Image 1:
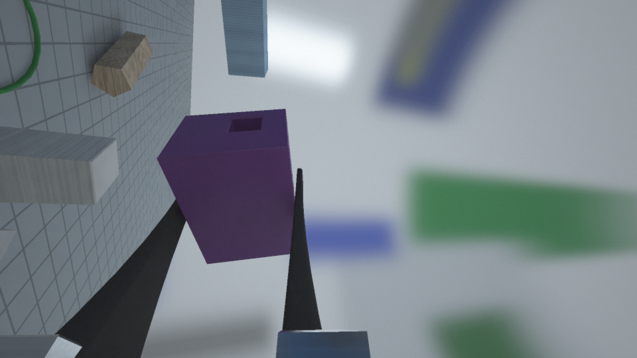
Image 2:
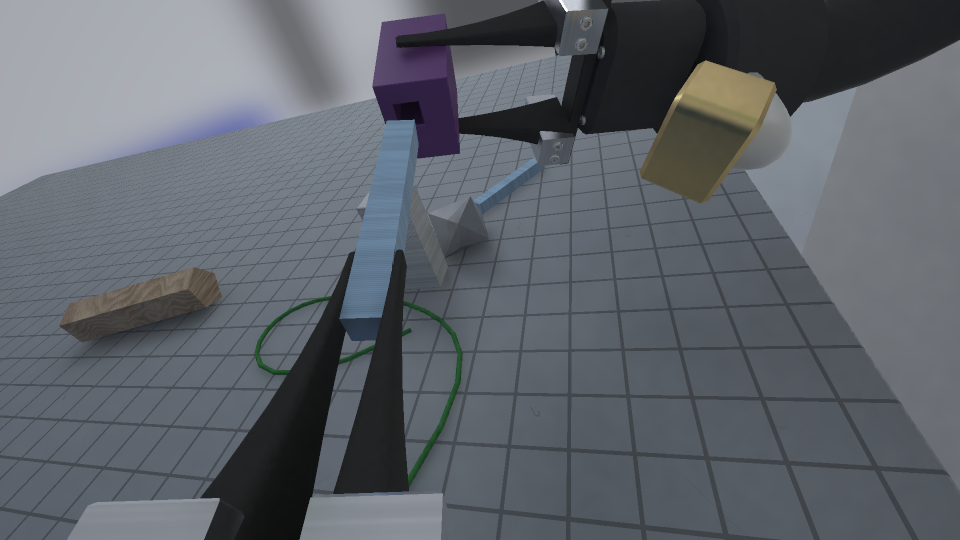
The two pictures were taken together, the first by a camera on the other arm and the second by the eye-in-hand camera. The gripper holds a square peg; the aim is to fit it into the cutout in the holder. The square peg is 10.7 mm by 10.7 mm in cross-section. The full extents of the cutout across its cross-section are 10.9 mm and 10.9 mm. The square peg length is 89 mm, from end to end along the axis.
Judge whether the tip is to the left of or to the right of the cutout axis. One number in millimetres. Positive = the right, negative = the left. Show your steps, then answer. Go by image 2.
Tip at (403, 132), cutout at (408, 115)
Gap along the axis ≈ 17.1 mm
Pushed straight in, it lands at (404, 106)
Its miss has a component of 4.4 px to the left
Scale that way ≈ 2.44 px/mm
Offset = 4.4 / 2.44 = 1.8 mm
Final answer: -1.8
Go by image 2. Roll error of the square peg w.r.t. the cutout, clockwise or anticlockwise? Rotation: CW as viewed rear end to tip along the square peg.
Clockwise
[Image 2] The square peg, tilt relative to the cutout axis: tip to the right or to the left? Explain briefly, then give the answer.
Tip at (403, 132)
50 mm back along its center line: (387, 221)
If it were straight, that would be at (396, 233)
The difference has a component of 9.7 px to the left
At about 3.25 px/mm, that's 9.7 / 3.25 = 3.0 mm
Its rear end leans asin(3.0 / 50) = 3° that way, so its tip points to the right
Final answer: Right
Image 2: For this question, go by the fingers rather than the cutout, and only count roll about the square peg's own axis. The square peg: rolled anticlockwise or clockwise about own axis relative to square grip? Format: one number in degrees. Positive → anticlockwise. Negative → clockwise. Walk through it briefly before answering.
Across its tip, its midline runs from (389, 133) to (416, 132)
Square in the fingers, that would run from (389, 133) to (416, 132)
So it's rolled about 0°
Final answer: 0
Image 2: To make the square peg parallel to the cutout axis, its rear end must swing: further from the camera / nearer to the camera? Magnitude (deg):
Further, 6°
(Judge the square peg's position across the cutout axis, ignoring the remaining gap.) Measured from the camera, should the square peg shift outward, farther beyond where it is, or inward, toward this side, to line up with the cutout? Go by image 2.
Outward
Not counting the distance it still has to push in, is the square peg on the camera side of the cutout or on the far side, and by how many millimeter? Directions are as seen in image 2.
On the camera side, 4.1 mm.
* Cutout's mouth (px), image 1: (245, 123)
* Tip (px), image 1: (249, 72)
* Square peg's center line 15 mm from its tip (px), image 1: (246, 16)
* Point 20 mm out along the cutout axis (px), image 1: (233, 63)
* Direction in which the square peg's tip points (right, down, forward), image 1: [-0.09, 0.81, 0.57]
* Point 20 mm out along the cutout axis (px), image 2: (406, 146)
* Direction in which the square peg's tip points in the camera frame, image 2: [-0.03, -0.77, 0.64]
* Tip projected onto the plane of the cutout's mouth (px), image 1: (258, 121)
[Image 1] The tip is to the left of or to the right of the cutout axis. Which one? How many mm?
Right, 4.4 mm
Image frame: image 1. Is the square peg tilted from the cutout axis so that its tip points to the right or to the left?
Left
